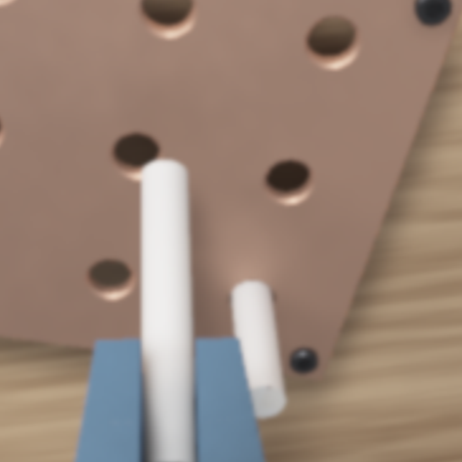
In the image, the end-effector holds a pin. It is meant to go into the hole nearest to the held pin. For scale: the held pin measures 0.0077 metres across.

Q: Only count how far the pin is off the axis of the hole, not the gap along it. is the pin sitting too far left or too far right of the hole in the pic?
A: too far right
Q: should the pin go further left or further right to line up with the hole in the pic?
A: further left
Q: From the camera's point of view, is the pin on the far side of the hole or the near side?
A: The near side
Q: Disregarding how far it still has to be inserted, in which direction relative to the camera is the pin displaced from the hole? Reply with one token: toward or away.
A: toward
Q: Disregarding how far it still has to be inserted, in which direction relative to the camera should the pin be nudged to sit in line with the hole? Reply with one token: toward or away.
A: away
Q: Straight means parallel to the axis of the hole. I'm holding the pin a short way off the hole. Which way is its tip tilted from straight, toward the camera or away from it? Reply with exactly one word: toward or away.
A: toward
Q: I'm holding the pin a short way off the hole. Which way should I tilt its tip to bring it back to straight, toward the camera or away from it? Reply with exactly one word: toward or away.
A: away
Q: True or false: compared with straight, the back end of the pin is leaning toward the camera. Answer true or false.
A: false
